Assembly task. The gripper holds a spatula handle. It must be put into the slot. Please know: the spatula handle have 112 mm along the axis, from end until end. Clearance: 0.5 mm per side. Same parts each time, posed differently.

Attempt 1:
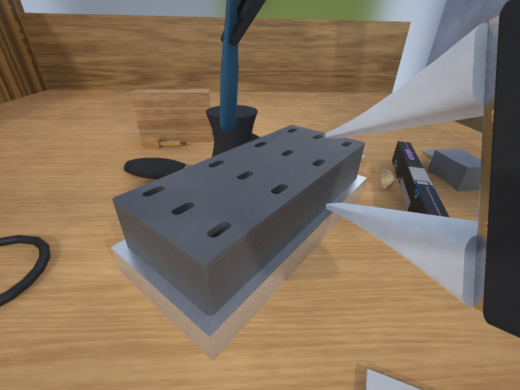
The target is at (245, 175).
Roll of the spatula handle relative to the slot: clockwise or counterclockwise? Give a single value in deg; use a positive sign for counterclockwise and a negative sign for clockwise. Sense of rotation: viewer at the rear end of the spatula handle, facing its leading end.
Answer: 1
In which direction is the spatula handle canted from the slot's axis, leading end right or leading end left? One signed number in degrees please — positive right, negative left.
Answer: -4
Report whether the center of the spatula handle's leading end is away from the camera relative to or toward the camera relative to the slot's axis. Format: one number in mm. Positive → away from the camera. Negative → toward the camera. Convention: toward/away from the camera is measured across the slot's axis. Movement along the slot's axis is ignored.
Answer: 10.6
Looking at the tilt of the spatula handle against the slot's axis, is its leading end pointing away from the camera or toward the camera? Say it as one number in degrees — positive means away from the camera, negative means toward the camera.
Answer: 5
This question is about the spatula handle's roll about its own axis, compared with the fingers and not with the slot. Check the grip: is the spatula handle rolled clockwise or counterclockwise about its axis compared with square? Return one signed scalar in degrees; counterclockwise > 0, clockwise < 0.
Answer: 14
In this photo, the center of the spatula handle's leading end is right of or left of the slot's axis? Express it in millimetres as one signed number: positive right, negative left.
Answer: -10.9
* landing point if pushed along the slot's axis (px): (229, 168)
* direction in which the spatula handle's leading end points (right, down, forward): [-0.10, 0.80, 0.59]

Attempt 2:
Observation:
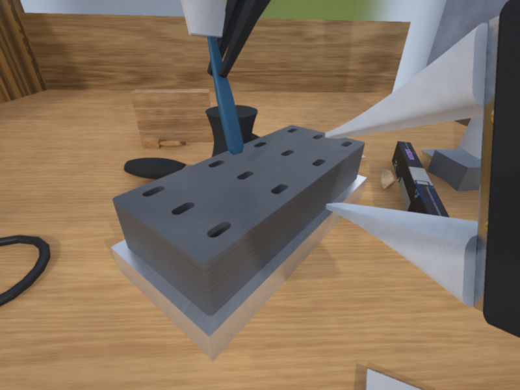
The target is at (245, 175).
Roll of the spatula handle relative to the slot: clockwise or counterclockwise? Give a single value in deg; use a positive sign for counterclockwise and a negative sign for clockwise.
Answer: -2
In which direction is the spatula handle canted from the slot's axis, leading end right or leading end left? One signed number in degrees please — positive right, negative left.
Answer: 11
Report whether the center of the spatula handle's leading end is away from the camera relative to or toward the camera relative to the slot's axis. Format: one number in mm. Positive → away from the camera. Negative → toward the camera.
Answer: 5.6
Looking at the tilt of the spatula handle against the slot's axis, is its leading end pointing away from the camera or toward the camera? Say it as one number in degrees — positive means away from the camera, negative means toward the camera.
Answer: -18
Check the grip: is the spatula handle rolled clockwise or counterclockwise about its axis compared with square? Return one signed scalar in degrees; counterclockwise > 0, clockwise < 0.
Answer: -4
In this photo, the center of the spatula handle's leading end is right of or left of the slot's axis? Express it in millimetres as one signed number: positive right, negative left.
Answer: -5.1
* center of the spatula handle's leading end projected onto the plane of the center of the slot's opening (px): (238, 171)
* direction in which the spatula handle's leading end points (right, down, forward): [0.20, 0.95, 0.24]

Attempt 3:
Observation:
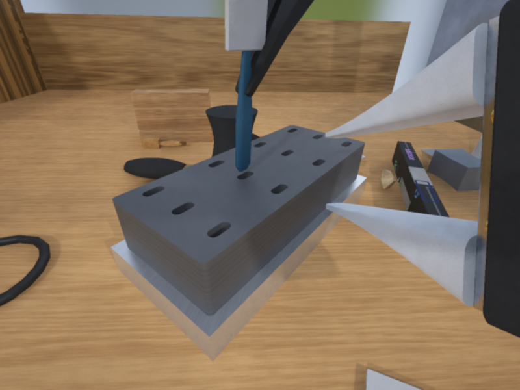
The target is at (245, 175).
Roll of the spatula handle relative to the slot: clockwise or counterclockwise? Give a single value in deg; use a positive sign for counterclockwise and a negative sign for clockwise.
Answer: 1
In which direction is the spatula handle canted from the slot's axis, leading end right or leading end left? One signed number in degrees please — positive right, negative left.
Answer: -2
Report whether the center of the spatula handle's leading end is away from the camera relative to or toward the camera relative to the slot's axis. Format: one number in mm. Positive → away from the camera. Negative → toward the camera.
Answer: 2.9
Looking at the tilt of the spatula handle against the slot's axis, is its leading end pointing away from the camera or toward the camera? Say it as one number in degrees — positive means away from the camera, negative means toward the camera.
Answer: 1
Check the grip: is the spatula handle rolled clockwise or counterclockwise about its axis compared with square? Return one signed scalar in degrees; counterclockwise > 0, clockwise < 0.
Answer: 0
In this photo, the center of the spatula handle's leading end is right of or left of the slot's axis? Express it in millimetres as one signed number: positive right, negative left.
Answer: -1.8
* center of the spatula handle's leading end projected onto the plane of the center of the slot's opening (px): (242, 173)
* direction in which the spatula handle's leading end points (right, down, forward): [-0.06, 0.84, 0.53]

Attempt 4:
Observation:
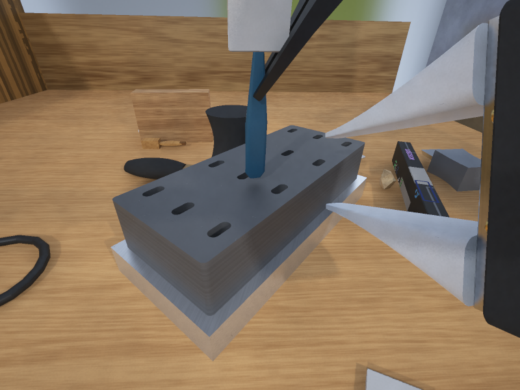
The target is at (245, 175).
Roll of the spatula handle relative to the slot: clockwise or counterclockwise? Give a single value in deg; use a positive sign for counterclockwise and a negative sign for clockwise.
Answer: -36
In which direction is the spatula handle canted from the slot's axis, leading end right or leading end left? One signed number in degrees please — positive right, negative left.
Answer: -1
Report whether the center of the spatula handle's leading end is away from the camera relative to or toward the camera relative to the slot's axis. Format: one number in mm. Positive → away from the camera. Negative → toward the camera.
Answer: -8.5
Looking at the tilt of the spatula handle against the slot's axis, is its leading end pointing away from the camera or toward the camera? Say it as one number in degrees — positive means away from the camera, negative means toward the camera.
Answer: 3
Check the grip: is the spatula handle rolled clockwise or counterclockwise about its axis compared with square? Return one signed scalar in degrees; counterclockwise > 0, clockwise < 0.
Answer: 0
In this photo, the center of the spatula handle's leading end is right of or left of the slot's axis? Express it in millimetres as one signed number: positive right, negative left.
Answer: 6.3
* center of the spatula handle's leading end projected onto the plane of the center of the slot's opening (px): (254, 181)
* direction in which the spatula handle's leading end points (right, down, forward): [-0.04, 0.83, 0.56]

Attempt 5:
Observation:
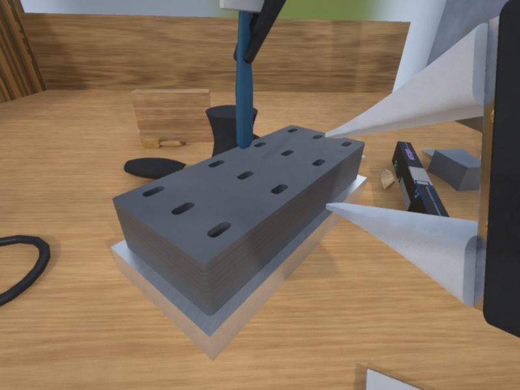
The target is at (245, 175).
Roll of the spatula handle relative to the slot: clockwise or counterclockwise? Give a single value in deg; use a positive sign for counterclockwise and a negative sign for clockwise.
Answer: 0
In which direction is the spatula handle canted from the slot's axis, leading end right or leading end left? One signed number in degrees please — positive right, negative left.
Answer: 0
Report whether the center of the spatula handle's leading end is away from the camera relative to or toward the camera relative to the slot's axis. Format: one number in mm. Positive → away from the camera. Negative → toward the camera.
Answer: 0.0
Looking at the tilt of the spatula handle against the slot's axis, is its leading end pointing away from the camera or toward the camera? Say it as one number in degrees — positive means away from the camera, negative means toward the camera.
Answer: 0
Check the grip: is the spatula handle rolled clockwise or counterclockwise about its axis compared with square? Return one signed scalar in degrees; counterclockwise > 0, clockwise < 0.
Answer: 0
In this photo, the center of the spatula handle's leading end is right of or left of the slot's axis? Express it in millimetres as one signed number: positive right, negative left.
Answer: 0.0
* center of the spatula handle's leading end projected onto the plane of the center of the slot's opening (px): (245, 175)
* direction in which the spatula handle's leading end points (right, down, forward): [-0.02, 0.85, 0.52]

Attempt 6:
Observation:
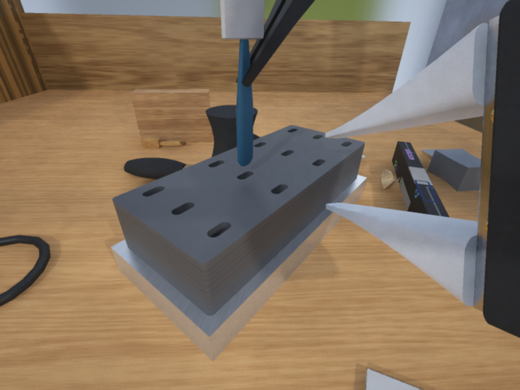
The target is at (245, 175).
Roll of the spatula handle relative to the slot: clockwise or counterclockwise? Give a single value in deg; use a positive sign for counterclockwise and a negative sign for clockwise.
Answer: 0
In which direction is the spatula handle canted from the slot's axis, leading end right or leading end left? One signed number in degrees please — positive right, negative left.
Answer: 0
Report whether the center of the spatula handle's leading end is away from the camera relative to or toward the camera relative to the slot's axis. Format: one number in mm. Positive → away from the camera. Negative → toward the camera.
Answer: -0.1
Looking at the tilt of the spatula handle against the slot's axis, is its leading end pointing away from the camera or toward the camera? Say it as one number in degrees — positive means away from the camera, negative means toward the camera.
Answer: 0
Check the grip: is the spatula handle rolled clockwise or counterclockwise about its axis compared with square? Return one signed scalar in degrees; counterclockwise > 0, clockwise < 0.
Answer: 27
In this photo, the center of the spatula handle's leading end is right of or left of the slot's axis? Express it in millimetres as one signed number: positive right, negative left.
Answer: 0.0
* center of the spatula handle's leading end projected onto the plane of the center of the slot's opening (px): (245, 175)
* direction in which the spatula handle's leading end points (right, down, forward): [-0.02, 0.85, 0.52]

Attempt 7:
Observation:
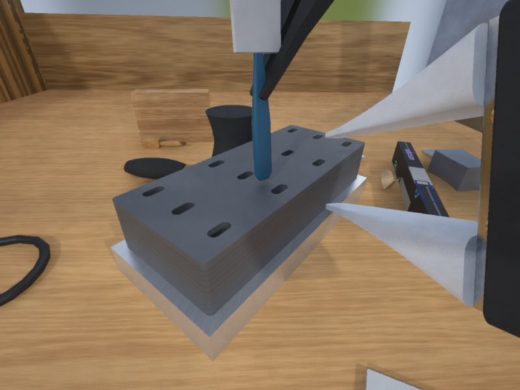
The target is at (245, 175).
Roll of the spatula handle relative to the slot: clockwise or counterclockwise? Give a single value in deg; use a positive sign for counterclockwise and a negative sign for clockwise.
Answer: -13
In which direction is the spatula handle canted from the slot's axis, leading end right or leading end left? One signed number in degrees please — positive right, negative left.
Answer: 3
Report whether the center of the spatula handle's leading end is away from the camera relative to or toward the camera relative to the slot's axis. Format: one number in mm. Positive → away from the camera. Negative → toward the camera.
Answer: -9.5
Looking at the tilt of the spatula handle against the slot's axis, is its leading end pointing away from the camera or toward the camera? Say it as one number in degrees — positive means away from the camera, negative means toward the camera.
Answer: -7
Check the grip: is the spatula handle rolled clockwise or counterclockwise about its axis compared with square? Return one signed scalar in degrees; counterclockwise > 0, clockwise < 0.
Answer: -5
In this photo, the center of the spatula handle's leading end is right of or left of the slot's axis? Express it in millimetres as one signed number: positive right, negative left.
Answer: 12.1
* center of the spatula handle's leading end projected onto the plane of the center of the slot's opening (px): (263, 182)
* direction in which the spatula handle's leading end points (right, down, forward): [0.04, 0.91, 0.42]
